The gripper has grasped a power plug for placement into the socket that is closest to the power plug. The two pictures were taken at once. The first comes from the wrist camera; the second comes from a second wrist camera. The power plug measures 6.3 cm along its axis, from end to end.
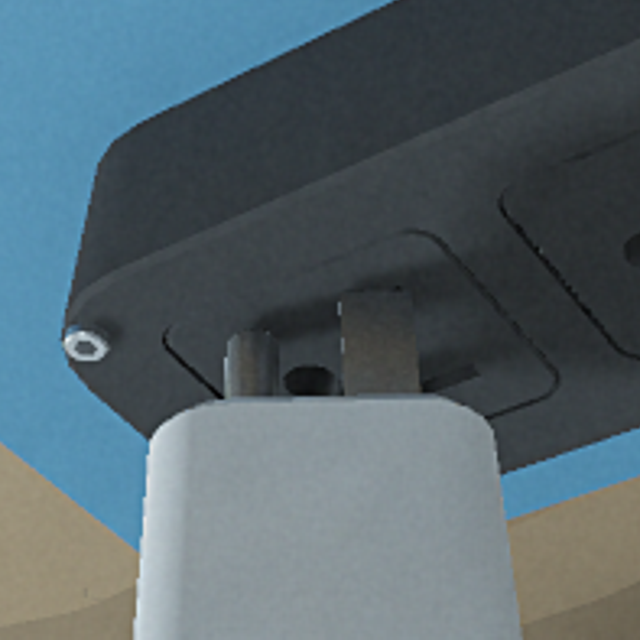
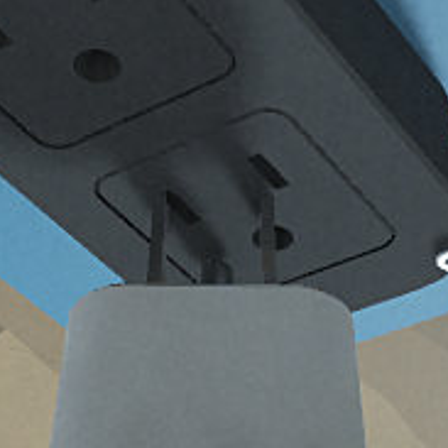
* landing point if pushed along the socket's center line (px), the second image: (214, 234)
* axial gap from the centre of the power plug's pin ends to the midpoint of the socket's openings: 0.07 cm

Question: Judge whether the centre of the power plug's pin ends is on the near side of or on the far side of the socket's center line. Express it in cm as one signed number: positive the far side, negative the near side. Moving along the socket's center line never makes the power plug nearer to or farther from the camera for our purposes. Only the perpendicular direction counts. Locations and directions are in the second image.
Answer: 0.43
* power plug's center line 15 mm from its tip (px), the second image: (211, 349)

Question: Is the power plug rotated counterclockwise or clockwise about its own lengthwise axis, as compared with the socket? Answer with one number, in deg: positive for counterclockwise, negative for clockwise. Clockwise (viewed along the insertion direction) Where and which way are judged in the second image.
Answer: -33

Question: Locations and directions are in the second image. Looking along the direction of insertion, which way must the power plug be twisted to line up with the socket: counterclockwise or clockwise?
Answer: counterclockwise
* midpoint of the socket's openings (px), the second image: (246, 213)
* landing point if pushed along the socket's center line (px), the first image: (317, 334)
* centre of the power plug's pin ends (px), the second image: (214, 238)
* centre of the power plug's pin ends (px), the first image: (317, 340)
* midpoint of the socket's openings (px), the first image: (363, 362)

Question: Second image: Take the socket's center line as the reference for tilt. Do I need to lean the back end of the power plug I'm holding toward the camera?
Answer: No.

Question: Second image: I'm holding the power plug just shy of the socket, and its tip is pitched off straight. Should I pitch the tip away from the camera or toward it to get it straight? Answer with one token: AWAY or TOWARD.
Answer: TOWARD
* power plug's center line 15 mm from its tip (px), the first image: (322, 491)
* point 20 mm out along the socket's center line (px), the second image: (246, 371)
